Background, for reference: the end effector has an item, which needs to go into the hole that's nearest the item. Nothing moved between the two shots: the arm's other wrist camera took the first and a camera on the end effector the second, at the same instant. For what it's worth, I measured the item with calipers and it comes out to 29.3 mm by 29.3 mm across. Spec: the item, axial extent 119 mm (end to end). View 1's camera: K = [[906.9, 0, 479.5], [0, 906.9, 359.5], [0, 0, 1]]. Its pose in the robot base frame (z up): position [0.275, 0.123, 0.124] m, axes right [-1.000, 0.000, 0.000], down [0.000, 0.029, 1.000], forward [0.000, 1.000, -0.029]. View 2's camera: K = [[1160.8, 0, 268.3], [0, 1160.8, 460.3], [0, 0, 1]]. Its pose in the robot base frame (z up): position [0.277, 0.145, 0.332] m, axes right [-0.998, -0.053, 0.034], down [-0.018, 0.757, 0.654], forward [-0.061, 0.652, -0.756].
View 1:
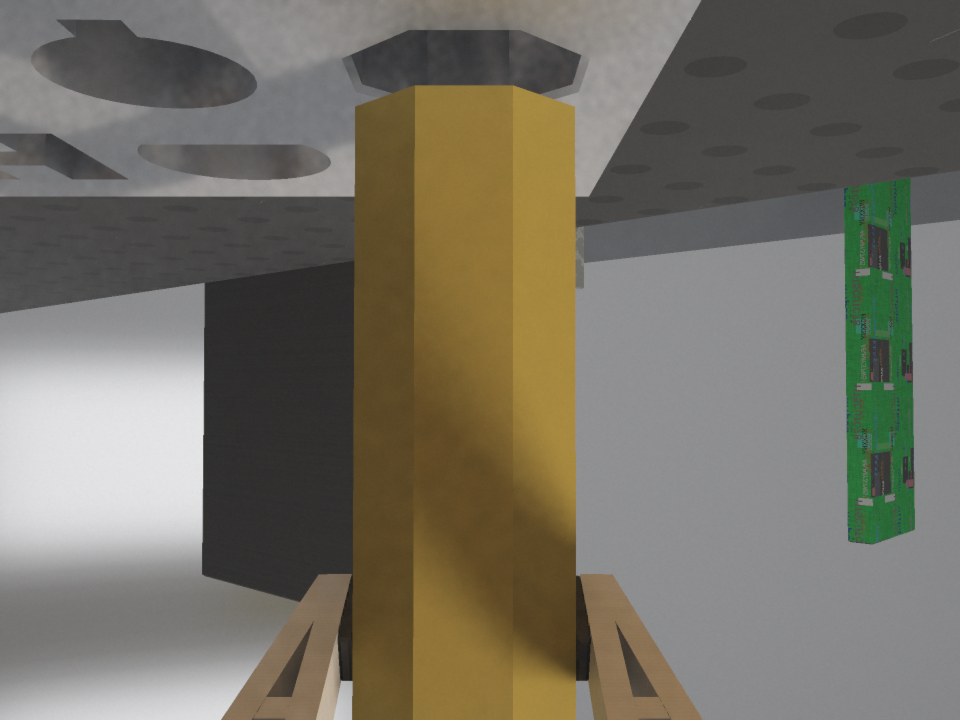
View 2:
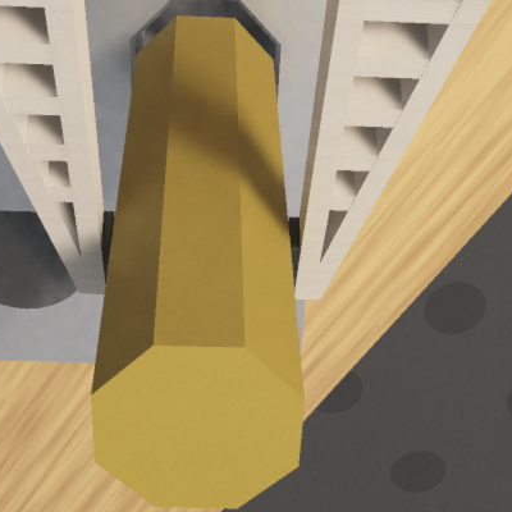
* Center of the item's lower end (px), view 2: (204, 84)
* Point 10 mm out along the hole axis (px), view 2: (205, 90)
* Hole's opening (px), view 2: (205, 72)
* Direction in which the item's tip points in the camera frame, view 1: [0.00, -1.00, 0.03]
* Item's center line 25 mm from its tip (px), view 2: (203, 135)
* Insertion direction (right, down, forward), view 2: [-0.03, -0.65, 0.76]
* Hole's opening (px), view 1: (466, 76)
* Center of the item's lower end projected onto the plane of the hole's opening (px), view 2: (204, 73)
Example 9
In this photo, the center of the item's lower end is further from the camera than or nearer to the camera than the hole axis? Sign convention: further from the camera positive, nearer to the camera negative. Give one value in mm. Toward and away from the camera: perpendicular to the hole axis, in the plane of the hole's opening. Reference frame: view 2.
0.2
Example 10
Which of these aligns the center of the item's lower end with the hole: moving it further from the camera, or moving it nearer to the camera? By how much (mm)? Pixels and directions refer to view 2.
Nearer, 0.2 mm
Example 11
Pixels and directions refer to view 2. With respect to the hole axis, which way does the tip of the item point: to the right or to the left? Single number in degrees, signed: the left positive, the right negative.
0
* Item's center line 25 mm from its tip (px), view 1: (465, 298)
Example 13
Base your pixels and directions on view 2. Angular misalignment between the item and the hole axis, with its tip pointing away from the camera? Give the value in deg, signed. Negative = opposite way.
0
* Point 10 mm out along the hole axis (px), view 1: (466, 147)
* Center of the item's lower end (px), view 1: (465, 119)
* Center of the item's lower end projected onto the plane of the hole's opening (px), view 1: (465, 76)
